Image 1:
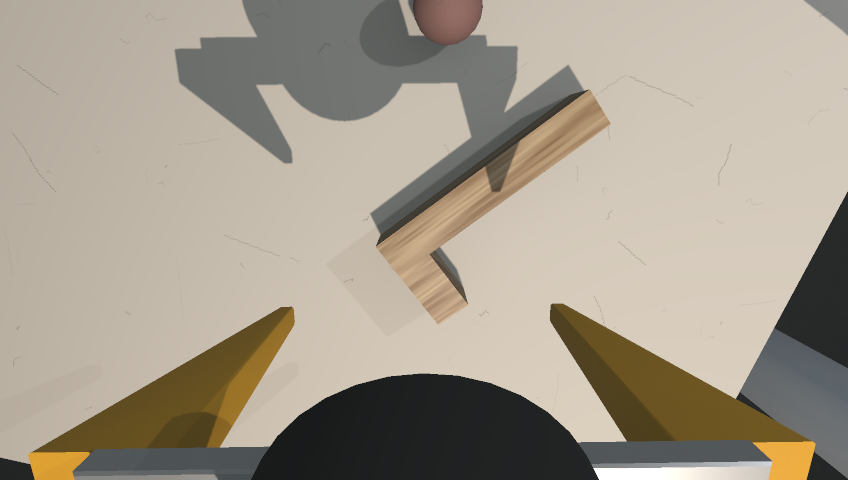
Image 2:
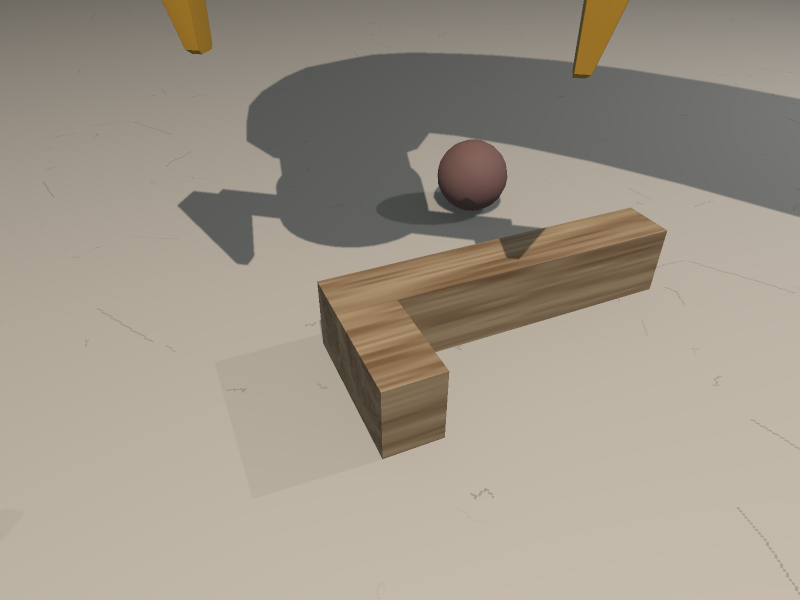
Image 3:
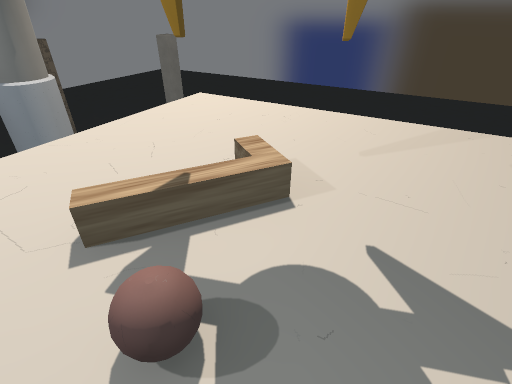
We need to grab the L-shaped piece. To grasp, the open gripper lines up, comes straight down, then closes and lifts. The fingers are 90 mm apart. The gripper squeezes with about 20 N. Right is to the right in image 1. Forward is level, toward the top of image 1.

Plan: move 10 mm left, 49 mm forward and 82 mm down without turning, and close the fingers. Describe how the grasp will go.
A finger hits the L-shaped piece on the way in.

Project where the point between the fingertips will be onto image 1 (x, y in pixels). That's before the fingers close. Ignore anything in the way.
(402, 159)

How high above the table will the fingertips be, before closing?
15 mm

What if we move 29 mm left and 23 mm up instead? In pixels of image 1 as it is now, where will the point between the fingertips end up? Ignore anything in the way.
(325, 347)

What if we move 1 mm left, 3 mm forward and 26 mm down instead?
(418, 280)

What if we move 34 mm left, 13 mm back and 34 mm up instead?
(301, 407)

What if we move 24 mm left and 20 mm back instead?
(356, 364)

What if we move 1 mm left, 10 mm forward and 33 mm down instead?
(420, 259)

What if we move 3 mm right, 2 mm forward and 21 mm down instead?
(429, 286)

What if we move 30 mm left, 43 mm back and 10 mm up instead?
(337, 439)

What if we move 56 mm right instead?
(582, 312)
